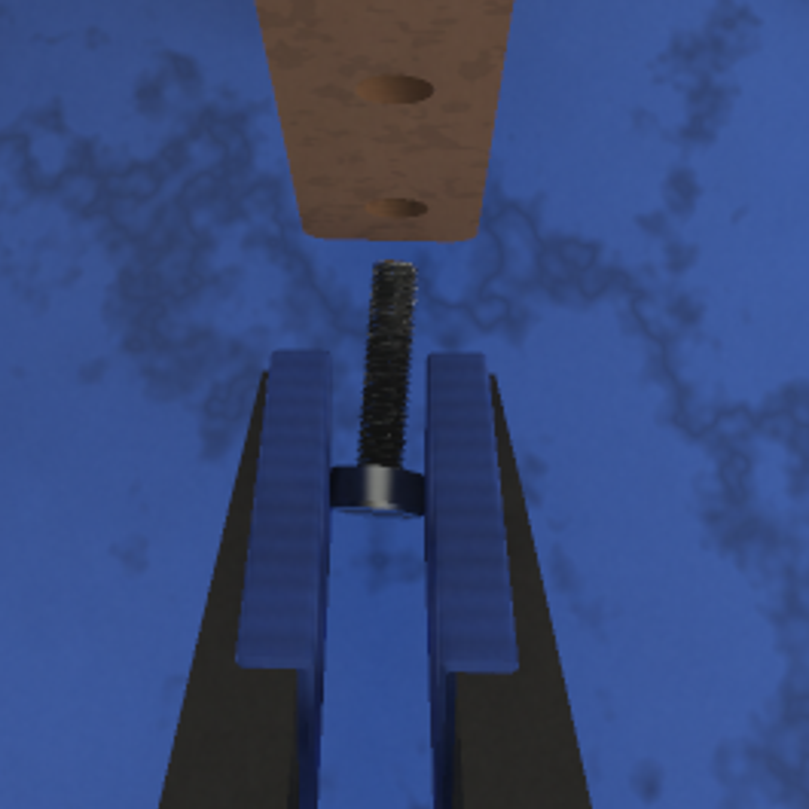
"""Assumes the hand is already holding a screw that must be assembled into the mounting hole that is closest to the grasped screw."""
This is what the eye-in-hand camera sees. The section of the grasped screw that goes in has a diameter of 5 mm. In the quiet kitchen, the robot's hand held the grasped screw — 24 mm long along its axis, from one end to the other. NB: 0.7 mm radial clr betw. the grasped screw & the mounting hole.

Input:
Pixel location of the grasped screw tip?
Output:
x=395, y=266

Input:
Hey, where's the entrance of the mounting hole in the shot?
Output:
x=396, y=208

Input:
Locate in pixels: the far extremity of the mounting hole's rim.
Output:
x=396, y=217

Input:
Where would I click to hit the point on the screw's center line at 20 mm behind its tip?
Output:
x=379, y=470

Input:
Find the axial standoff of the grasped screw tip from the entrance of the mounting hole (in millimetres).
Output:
3.7 mm

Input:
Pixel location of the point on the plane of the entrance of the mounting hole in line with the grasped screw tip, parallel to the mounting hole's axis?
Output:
x=396, y=230

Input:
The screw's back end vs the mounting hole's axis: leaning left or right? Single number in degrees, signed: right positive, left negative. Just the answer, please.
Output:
-4

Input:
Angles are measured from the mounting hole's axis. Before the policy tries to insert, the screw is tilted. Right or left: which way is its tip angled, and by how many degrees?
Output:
Right, 4 degrees

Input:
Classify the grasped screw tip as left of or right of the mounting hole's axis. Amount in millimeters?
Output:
0.0 mm

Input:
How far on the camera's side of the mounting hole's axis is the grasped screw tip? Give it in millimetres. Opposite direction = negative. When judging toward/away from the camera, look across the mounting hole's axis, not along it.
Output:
-7.8

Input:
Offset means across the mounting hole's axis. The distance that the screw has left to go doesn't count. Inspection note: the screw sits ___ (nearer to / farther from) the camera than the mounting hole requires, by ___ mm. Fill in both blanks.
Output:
Farther from, 7.8 mm
